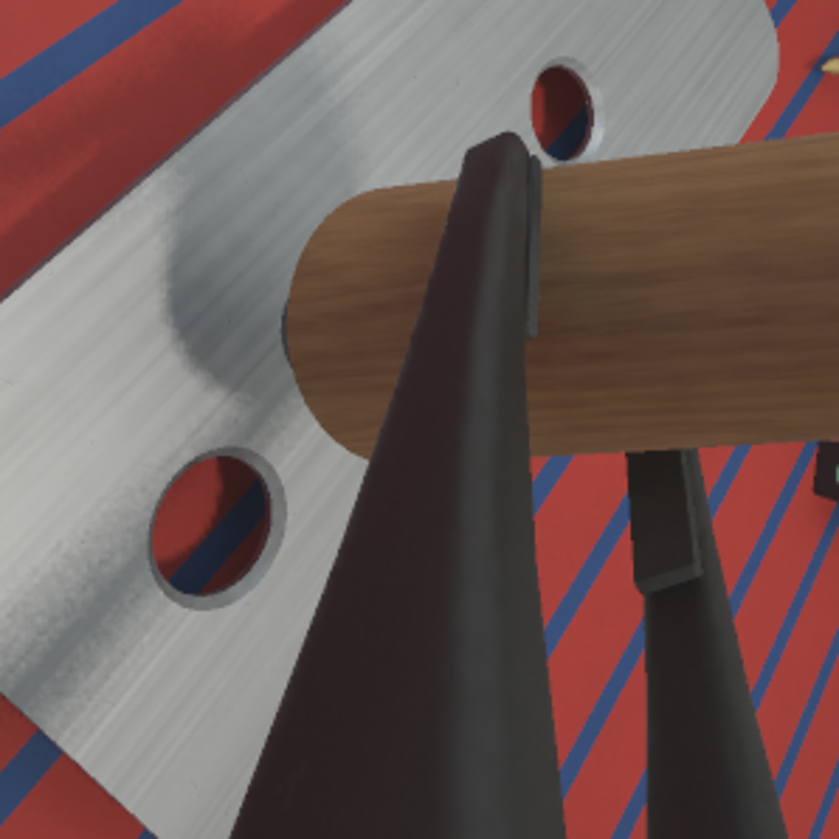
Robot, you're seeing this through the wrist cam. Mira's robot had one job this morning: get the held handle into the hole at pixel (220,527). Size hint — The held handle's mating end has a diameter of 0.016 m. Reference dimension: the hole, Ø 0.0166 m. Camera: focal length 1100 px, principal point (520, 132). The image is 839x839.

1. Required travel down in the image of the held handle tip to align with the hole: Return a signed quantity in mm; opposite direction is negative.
25.4

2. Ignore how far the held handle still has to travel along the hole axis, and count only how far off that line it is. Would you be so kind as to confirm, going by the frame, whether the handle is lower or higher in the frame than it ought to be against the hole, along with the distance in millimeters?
Higher, 25.4 mm

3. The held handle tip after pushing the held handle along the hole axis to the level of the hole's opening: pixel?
(279, 325)

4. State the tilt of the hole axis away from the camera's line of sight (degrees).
33.7

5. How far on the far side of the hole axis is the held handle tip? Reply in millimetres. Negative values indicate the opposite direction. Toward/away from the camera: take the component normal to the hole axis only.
1.2

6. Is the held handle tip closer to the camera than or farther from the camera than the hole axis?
farther

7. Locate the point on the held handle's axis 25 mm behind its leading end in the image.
(467, 317)

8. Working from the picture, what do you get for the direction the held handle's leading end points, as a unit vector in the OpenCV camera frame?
[-0.70, 0.18, 0.69]

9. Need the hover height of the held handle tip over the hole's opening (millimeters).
11.5

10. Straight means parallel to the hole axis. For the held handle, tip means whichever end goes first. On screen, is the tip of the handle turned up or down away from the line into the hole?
down

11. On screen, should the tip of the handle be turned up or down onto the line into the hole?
up

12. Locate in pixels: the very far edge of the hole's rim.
(275, 533)

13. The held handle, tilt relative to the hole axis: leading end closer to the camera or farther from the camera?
farther

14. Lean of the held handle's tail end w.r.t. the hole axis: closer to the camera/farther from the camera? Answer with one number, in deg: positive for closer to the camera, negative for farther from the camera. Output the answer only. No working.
3.2

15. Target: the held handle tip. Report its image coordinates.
(332, 329)

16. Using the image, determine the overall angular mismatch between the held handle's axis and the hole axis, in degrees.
6.1
